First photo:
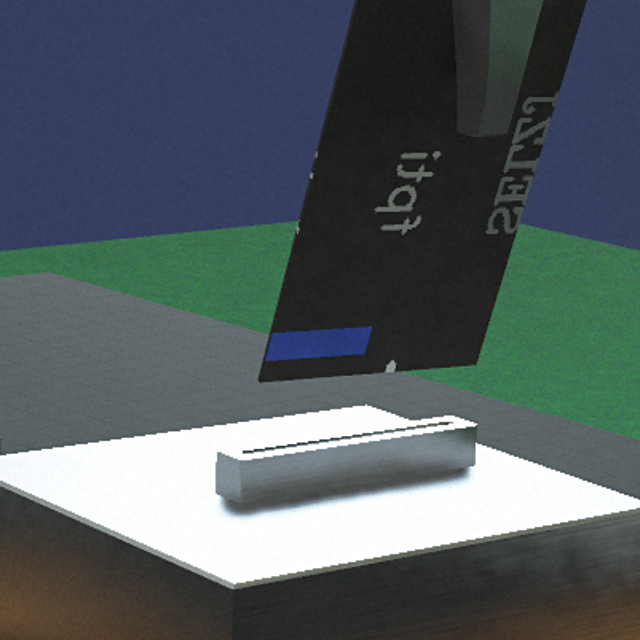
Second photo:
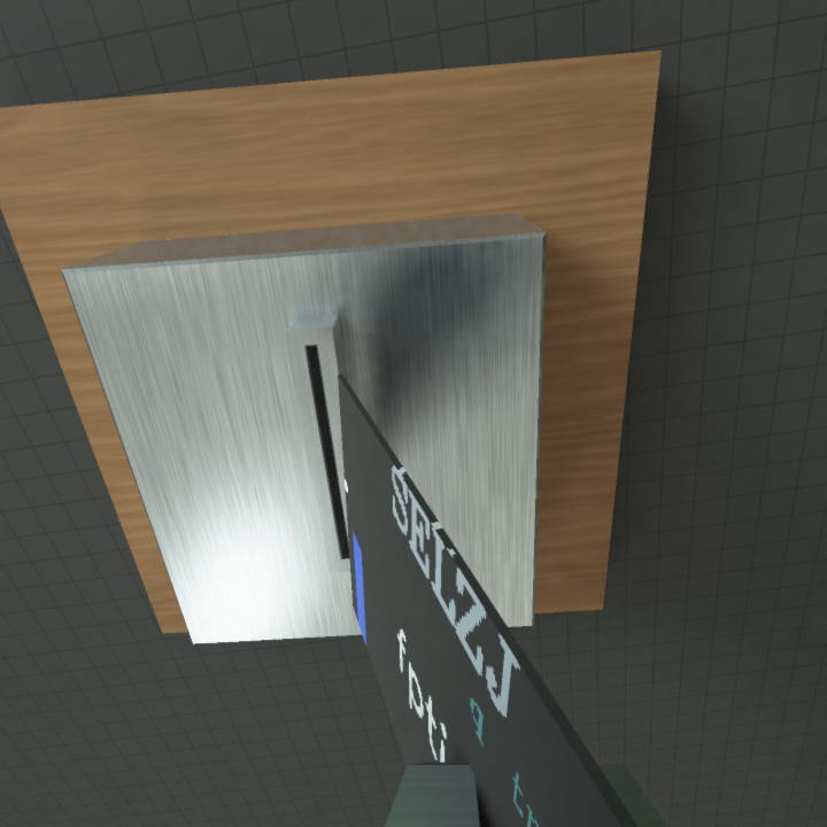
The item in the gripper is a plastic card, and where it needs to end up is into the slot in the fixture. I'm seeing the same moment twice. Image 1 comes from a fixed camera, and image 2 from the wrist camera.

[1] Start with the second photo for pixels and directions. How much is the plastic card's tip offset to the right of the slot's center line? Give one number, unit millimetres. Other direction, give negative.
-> 5
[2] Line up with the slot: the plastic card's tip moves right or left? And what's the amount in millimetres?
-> left, 5 mm
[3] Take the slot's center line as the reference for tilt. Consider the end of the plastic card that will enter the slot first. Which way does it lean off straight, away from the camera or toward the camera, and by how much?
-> Away from the camera, 6°
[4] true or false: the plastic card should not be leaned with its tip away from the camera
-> true
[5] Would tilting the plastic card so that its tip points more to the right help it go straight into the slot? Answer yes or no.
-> yes
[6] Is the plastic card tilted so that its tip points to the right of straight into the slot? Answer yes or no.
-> no
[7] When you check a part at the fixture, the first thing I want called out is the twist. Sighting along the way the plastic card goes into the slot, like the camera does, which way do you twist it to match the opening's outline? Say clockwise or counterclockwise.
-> counterclockwise
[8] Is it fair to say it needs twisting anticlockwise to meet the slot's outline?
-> Yes
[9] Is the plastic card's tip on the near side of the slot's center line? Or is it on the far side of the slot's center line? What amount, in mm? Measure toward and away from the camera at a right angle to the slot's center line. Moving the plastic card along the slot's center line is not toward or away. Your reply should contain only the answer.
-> near side, 2 mm
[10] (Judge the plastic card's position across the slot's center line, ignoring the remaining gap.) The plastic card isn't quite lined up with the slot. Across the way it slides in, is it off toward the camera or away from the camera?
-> toward
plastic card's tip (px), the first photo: (370, 373)
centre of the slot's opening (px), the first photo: (351, 437)
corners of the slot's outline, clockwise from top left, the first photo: (241, 451), (447, 421), (453, 423), (247, 453)
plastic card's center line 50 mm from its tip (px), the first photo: (430, 159)
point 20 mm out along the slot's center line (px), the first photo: (354, 344)
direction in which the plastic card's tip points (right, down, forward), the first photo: [-0.30, 0.82, 0.49]
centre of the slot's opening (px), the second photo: (330, 463)
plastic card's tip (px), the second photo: (348, 501)
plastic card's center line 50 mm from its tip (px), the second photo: (442, 724)
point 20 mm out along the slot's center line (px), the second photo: (315, 518)
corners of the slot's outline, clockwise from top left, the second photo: (306, 348), (316, 348), (349, 558), (341, 558)
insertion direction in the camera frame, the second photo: [0.00, -0.44, 0.90]
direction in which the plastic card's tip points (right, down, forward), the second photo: [-0.33, -0.40, 0.86]
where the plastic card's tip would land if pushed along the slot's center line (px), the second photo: (355, 462)
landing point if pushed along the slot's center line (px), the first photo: (367, 442)
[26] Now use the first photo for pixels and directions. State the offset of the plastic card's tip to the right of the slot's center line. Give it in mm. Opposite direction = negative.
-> 3
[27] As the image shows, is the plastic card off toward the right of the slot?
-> Yes
